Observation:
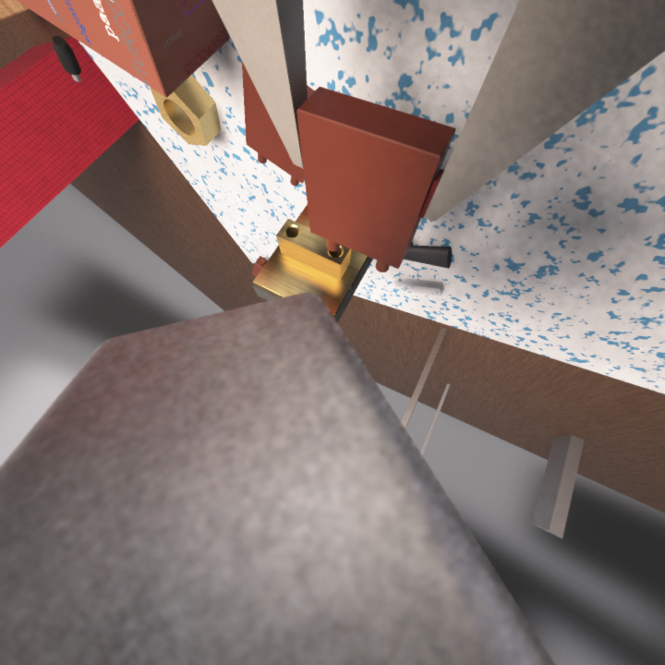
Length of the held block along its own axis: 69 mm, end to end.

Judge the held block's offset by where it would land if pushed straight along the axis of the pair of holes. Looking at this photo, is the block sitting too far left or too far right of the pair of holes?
It's sitting too far right.
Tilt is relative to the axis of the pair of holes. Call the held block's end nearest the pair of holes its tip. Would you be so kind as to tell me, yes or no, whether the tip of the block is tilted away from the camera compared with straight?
No
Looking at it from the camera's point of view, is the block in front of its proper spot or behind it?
front
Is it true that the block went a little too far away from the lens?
No
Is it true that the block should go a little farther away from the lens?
Yes
